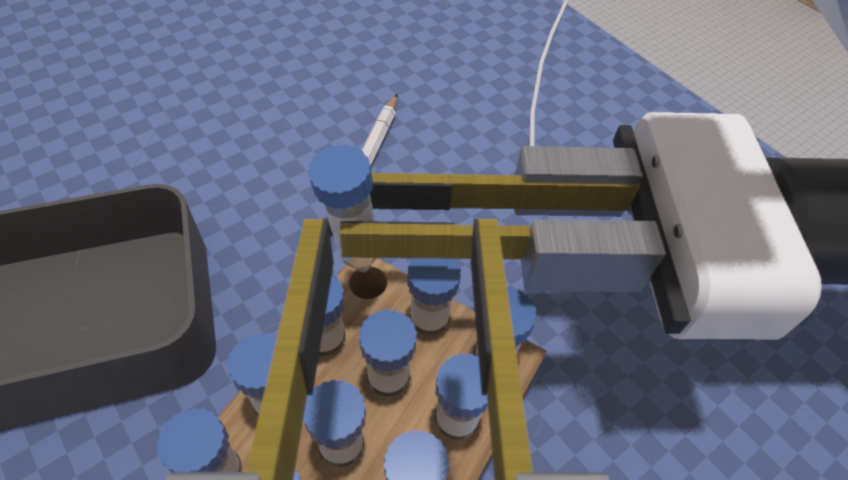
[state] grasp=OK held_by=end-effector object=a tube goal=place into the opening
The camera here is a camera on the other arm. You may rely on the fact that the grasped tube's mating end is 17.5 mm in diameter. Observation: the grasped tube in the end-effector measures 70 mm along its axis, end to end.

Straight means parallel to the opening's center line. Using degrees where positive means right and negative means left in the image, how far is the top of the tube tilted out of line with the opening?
-5°

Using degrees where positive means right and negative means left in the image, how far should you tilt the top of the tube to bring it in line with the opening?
5°

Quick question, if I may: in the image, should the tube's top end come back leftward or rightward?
It should come back 5° rightward.

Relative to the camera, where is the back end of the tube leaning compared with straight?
Toward the camera

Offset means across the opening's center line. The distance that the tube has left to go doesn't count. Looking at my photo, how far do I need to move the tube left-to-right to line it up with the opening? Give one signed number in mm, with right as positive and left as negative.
+1.6 mm

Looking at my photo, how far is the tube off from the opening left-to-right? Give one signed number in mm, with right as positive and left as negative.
-1.6 mm

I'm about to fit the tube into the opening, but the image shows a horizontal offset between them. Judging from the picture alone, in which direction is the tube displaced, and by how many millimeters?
Left, 1.6 mm.

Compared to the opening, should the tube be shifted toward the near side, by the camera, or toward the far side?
Toward the far side, 3.9 mm.

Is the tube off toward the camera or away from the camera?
toward the camera
